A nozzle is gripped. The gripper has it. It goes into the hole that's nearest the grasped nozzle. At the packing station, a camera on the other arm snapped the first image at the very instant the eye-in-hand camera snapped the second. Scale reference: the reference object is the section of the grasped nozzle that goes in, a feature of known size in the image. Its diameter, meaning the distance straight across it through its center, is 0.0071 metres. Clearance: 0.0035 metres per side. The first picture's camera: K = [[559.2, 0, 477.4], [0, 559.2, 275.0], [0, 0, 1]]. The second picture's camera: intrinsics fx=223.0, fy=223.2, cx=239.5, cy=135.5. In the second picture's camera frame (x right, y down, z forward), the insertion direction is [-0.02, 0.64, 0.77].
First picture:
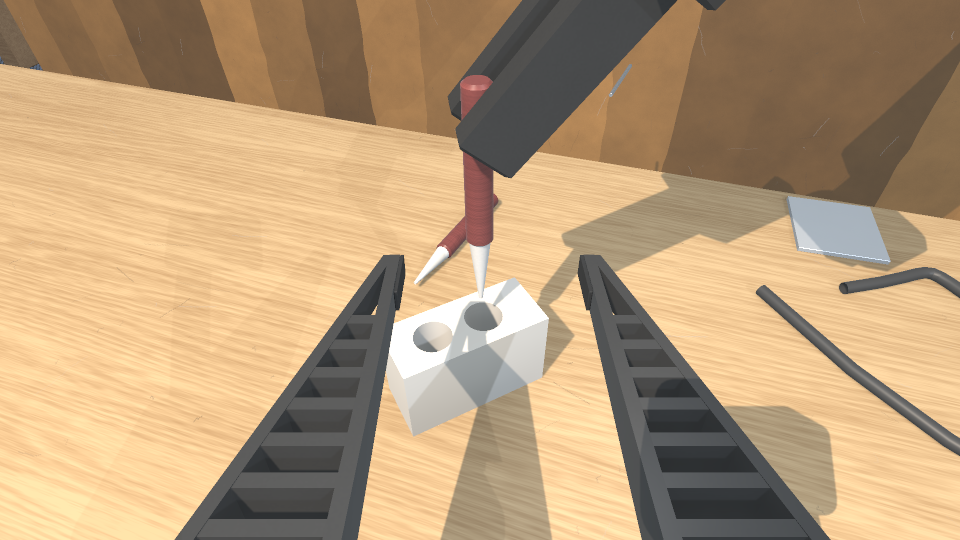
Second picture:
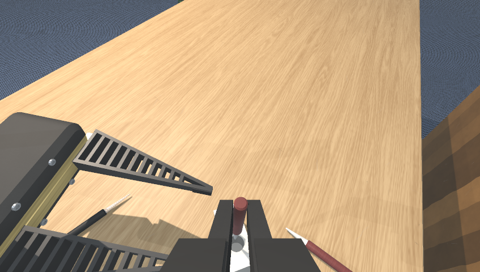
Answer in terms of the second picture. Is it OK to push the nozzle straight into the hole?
Not yet. Swing the nozzle's top 2° left, pivoting on its lower end. Then guide it straight in.
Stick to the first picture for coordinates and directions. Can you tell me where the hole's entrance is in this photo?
(483,316)
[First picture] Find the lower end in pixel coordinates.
(480,297)
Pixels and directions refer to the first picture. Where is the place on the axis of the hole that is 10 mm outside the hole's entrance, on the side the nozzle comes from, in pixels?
(483,297)
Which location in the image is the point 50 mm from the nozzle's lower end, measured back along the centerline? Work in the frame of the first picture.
(478,172)
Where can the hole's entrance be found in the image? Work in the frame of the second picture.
(236,243)
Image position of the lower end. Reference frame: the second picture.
(235,238)
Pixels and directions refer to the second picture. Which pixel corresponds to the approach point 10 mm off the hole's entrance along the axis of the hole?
(236,240)
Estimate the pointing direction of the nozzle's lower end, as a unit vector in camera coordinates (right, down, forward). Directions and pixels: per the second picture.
[-0.06, 0.64, 0.77]
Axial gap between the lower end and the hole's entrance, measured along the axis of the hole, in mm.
11.5 mm
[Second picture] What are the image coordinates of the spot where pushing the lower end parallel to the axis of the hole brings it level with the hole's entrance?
(235,242)
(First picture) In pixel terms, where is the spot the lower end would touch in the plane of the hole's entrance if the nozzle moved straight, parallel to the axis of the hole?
(481,319)
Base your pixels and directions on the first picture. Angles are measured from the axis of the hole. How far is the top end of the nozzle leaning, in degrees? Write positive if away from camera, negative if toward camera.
+2°
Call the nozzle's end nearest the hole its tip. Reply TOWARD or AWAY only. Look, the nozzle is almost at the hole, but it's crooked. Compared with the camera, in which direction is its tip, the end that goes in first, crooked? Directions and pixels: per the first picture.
TOWARD
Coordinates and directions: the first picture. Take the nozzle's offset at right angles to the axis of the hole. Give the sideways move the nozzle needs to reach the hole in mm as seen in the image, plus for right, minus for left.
+0.8 mm
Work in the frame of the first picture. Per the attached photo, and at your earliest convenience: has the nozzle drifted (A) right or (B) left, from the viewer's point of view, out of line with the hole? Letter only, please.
B
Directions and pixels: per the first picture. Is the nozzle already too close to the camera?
Yes
